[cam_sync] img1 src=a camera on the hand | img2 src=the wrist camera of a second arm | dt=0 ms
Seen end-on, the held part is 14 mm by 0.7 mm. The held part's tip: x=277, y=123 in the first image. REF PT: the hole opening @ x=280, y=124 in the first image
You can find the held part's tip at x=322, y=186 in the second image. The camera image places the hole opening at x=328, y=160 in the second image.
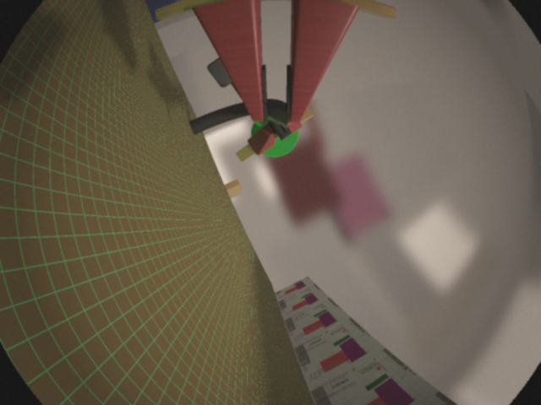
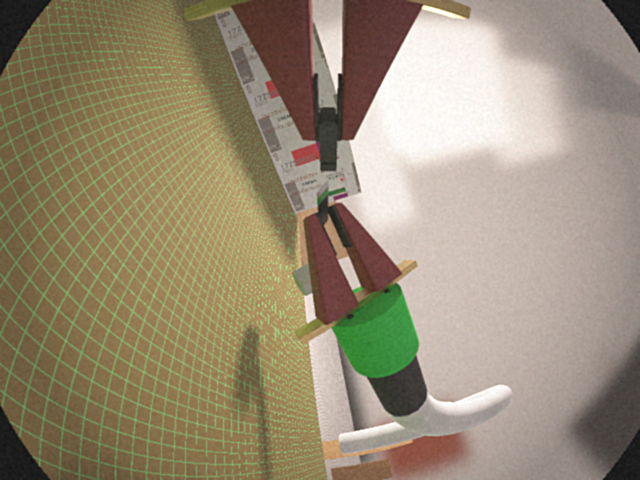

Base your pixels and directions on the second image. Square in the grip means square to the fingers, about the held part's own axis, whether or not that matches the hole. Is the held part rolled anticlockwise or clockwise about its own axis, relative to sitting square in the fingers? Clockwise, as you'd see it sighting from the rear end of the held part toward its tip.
Clockwise
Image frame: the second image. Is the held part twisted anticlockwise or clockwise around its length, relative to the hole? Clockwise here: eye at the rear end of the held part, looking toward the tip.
Anticlockwise
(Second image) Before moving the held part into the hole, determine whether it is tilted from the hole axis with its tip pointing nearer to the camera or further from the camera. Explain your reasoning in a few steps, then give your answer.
Tip at x=322, y=186
30 mm back along its center line: x=323, y=220
If it were straight, that would be at x=323, y=218
The difference has a component of 2.2 px nearer to the camera
At about 1.08 px/mm, that's 2.2 / 1.08 = 2.0 mm
Its rear end leans asin(2.0 / 30) = 4° that way, so its tip points further from the camera
So: Further
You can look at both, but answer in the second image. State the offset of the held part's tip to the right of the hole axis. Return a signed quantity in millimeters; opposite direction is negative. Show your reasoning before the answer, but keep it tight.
Tip at x=322, y=186, hole at x=328, y=160
Gap along the axis ≈ 19.8 mm
Pushed straight in, it lands at x=321, y=160
Its miss has a component of 6.4 px to the left
Scale that way ≈ 1.81 px/mm
Offset = 6.4 / 1.81 = 3.5 mm
So: -3.5
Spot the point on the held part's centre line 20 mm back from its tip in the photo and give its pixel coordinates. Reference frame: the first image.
x=277, y=115
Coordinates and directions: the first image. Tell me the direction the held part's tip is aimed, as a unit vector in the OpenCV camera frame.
[0.00, -0.19, 0.98]
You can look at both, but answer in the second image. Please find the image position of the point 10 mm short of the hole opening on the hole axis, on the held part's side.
x=328, y=174
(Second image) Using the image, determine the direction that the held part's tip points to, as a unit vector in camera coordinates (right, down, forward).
[-0.01, -0.63, -0.78]
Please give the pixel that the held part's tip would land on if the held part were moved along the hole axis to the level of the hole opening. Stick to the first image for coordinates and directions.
x=276, y=127
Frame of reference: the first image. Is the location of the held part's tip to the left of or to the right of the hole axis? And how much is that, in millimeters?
2.9 mm left
